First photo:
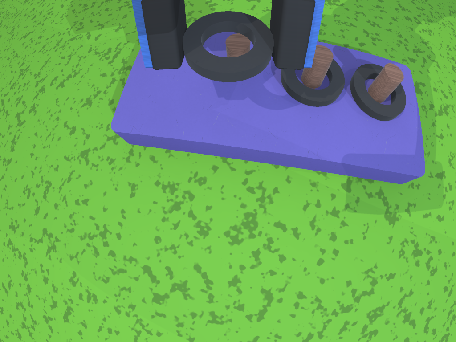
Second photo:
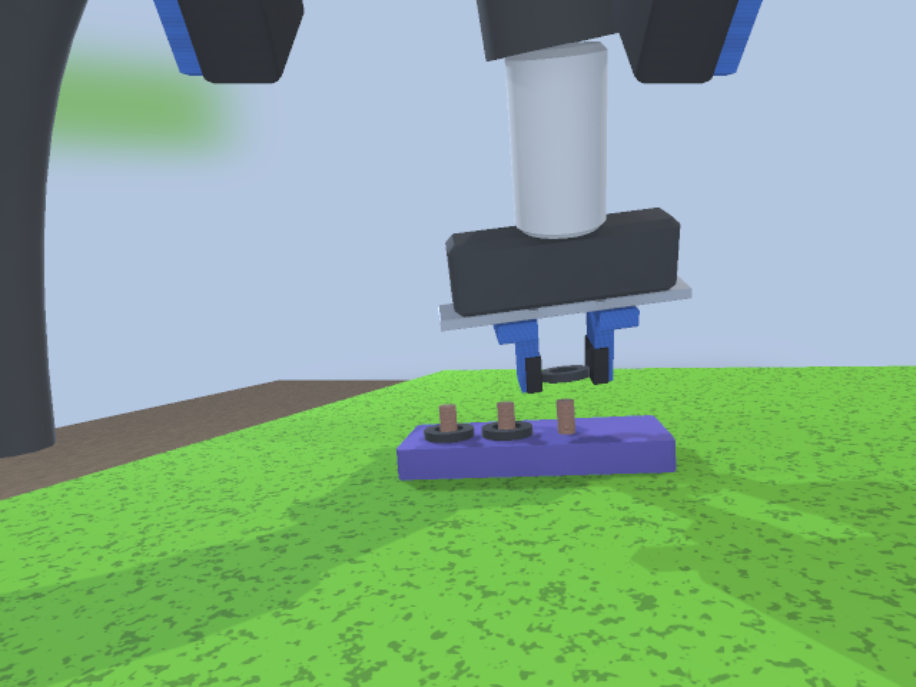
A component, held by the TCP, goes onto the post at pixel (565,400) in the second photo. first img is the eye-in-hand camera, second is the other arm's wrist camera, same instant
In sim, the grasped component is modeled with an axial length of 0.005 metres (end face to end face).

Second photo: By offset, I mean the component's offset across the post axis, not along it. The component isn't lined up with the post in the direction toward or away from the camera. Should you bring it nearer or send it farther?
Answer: Nearer
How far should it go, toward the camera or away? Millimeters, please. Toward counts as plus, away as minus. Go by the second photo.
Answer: +13 mm
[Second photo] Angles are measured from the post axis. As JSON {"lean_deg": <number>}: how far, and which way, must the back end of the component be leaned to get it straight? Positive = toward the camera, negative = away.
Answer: {"lean_deg": -2}
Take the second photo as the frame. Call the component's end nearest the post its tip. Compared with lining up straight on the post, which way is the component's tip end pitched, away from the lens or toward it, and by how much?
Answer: Away from the lens, 2°
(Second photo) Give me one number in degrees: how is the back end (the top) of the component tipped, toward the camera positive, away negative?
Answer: +2°
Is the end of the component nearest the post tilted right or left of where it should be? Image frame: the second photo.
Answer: right
